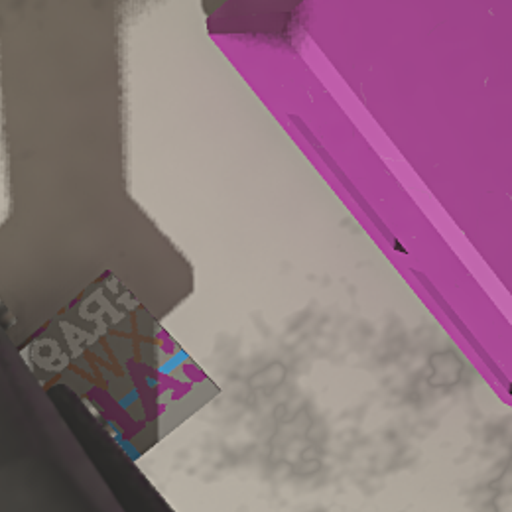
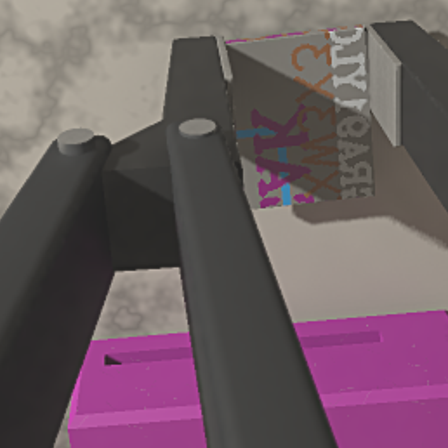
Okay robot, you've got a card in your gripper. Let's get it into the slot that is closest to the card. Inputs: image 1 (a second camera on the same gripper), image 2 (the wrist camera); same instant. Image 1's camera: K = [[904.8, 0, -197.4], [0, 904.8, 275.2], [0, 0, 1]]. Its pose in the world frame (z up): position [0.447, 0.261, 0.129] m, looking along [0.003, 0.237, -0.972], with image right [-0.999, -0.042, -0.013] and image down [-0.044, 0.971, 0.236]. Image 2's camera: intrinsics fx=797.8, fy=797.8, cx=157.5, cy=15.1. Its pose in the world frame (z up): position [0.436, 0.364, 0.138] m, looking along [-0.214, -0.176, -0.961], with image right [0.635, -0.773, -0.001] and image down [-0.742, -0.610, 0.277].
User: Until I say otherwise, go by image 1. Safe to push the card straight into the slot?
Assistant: Yes. It's lined up and straight, so slide it straight in.
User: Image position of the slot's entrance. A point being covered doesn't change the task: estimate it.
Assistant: [347, 184]
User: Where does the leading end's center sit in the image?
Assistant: [165, 330]
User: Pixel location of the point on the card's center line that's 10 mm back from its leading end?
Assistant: [109, 376]
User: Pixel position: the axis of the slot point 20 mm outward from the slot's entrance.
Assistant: [226, 283]
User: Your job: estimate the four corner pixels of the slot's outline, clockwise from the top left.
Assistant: [285, 113], [298, 115], [409, 254], [394, 249]
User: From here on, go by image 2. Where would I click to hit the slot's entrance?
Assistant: [316, 341]
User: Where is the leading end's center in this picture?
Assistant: [308, 200]
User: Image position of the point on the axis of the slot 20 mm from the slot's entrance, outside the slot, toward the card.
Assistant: [311, 250]
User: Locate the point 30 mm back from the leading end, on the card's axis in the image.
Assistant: [294, 45]
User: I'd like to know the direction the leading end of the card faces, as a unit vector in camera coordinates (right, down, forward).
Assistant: [0.13, 0.96, 0.26]
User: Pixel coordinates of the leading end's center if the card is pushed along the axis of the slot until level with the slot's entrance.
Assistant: [316, 340]
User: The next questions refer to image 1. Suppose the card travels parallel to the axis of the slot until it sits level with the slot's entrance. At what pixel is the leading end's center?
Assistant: [345, 184]
